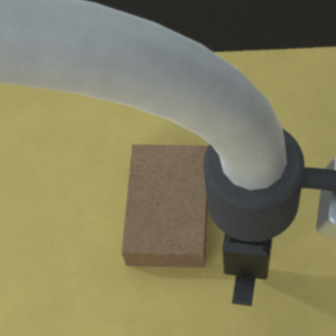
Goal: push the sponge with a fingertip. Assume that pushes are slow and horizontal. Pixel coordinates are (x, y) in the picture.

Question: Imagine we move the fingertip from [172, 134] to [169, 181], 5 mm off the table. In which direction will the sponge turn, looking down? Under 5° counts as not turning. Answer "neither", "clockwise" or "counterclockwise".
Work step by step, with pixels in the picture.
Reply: In the picture, it goes mostly down.
The center of mass is at [167, 204]. Projected to the push's height, it's at [168, 209].
The push's line passes through the center of mass.
Pushing down, through the center of mass, slides it with almost no turn.
Answer: neither
